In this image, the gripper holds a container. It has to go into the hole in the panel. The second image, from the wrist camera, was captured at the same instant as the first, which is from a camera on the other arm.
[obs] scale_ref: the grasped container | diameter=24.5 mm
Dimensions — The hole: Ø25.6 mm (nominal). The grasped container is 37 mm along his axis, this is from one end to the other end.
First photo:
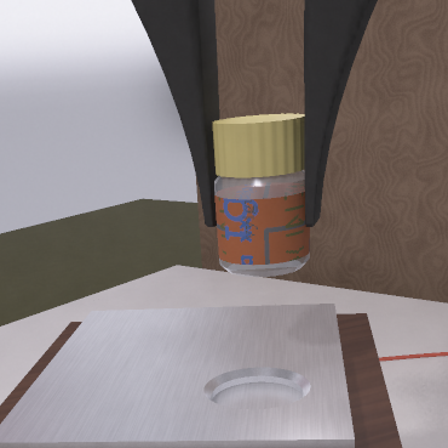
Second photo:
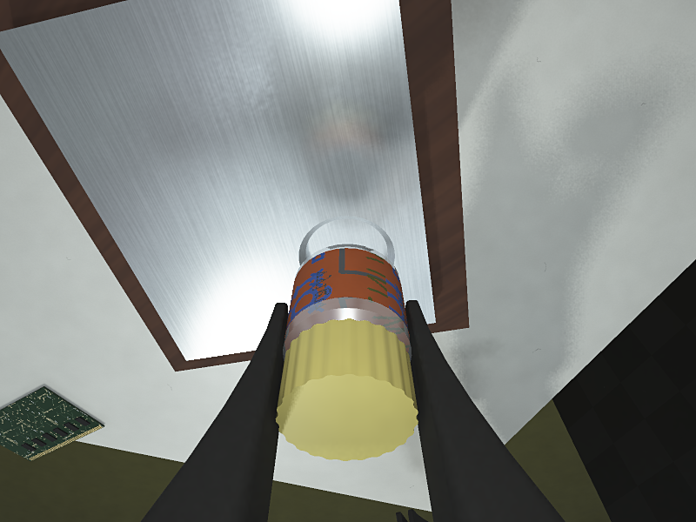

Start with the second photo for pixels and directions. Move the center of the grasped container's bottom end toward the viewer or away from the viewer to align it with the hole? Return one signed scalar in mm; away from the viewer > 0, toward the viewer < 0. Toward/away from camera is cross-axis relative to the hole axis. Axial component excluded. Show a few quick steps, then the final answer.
The second photo: leading end at (347, 283), hole at (346, 258)
The first photo: leading end at (264, 266), hole at (256, 387)
Let g be the gap along the axis, d the offset away from the second photo's camera, and s the offset to the right in the second photo
s ≈ 0.1 mm
In the second photo it looks 5.8 mm out along the axis: 0.56 g + 0.83 d = 5.8
In the first photo it looks 32.4 mm out along the axis: 0.92 g - 0.38 d - 0.1 s = 32.4
Solving: g = 29.8 mm, d = -13.1 mm
=> 13.1
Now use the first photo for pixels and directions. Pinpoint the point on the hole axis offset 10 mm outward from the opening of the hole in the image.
(255, 352)
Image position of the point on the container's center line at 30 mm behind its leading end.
(259, 147)
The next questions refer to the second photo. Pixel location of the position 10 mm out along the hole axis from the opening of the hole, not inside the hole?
(347, 277)
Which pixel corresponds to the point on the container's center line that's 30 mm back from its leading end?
(347, 388)
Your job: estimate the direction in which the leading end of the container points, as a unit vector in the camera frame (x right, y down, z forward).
[0.00, -0.57, 0.82]
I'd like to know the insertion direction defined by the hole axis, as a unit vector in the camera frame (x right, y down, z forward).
[-0.01, -0.56, 0.83]
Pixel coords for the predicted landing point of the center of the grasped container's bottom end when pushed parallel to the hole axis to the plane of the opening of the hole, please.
(346, 220)
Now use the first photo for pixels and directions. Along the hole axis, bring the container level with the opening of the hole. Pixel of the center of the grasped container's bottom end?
(267, 369)
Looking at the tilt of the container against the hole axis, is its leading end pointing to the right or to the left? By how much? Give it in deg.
right, 1°
